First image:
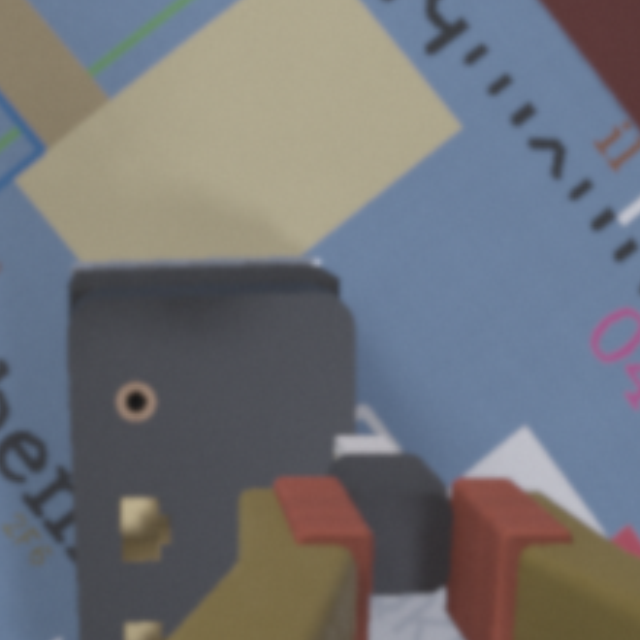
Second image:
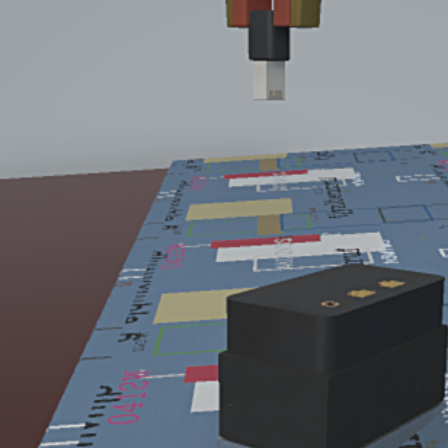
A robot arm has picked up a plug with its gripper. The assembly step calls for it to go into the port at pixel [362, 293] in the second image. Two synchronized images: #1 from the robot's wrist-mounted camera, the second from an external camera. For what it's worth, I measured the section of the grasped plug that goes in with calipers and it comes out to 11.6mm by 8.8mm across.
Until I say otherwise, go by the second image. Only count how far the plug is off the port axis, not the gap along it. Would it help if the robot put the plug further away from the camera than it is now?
Yes
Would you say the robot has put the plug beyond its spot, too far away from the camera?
No
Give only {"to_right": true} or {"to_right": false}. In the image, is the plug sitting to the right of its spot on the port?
{"to_right": false}
